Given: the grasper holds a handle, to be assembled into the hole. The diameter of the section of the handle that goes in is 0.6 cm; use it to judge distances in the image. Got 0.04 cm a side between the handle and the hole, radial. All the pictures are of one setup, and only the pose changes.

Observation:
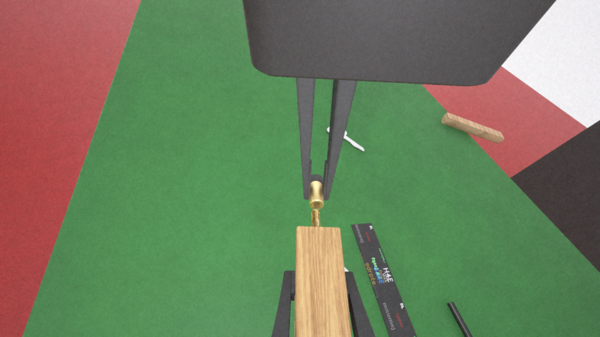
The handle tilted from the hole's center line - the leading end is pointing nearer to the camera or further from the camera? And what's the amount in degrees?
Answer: Nearer, 8 degrees
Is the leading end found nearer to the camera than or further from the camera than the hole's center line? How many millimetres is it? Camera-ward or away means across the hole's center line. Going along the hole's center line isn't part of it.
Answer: Nearer, 0.5 mm
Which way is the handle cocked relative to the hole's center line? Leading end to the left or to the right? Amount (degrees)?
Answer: Right, 1 degree
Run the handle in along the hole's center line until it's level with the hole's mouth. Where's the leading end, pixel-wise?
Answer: (315, 204)
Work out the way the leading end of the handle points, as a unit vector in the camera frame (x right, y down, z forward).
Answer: [0.01, -0.69, 0.72]

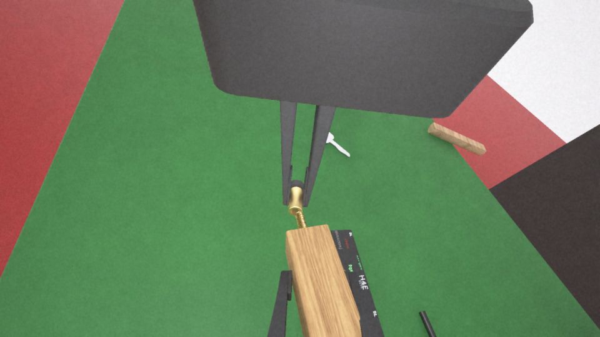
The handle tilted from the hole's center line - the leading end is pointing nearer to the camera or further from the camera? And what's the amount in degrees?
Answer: Nearer, 5 degrees
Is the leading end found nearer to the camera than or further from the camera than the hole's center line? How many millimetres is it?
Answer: Nearer, 2.3 mm
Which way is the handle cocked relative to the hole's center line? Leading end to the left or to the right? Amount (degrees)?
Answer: Left, 14 degrees
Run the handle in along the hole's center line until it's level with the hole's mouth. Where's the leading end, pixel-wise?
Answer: (299, 209)
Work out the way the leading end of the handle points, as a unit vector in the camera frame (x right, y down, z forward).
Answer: [-0.22, -0.65, 0.73]

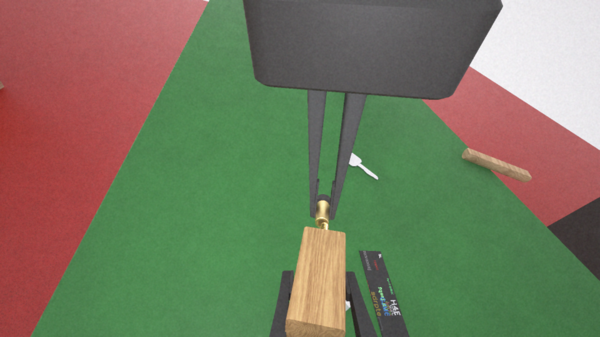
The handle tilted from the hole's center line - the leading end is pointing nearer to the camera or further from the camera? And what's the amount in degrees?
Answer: Further, 3 degrees
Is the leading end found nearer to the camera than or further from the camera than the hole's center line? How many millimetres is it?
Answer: Further, 0.1 mm
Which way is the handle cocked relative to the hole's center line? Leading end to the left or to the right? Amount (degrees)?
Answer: Right, 2 degrees
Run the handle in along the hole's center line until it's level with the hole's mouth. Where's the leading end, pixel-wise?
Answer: (324, 223)
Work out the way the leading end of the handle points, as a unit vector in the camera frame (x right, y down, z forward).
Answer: [0.16, -0.41, 0.90]

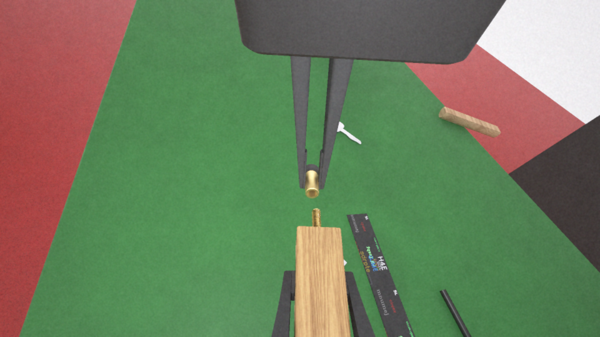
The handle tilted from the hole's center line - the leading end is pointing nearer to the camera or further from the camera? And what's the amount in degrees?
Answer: Nearer, 9 degrees
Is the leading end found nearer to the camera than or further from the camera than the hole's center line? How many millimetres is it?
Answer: Further, 3.0 mm
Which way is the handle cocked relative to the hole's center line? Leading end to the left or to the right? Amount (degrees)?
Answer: Right, 1 degree
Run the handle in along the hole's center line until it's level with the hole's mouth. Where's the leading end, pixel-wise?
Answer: (315, 196)
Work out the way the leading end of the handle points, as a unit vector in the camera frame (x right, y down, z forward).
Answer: [0.02, -0.71, 0.71]

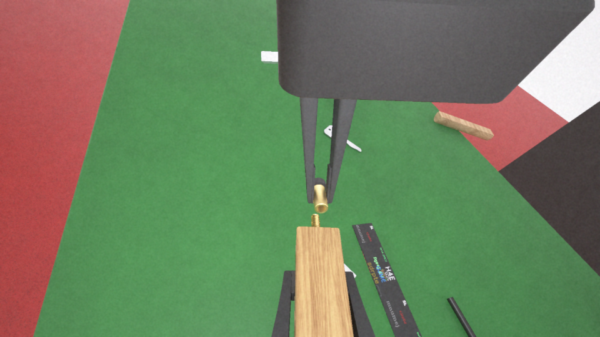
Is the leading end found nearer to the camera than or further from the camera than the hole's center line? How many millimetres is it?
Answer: Further, 0.5 mm
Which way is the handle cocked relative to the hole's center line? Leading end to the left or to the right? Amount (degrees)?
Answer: Right, 2 degrees
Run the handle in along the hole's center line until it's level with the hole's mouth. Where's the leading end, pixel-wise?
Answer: (314, 210)
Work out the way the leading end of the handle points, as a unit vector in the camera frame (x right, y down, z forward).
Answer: [0.01, -0.59, 0.81]

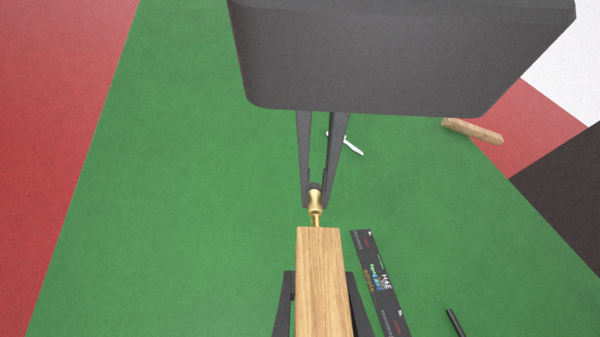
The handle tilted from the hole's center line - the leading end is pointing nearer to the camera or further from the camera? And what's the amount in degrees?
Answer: 0 degrees
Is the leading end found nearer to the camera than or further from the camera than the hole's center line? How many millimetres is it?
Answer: 0.0 mm
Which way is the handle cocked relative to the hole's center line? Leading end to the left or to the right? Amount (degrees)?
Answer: 0 degrees
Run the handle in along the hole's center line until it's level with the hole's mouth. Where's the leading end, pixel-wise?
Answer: (315, 214)
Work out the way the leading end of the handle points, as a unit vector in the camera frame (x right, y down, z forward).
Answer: [0.01, -0.59, 0.81]

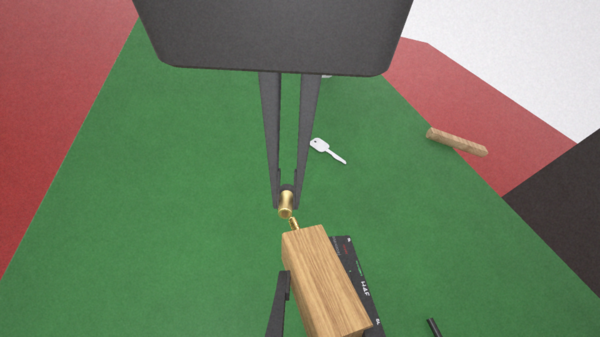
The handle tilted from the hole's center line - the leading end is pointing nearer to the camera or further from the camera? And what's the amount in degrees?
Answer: Nearer, 2 degrees
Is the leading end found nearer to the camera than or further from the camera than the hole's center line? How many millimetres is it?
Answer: Further, 2.1 mm
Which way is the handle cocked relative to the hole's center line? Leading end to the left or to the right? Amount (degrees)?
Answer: Left, 19 degrees
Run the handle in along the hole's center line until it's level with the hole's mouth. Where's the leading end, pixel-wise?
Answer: (292, 216)
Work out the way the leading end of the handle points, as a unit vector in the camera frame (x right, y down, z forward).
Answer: [-0.32, -0.55, 0.77]
